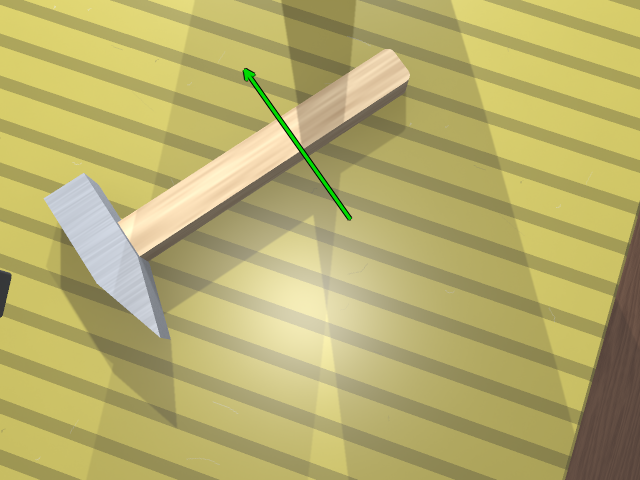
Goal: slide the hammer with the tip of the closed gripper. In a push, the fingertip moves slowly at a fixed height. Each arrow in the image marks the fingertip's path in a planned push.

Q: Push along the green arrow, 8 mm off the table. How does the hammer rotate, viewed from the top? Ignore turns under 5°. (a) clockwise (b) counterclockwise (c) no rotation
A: b

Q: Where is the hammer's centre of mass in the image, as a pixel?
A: [126, 238]
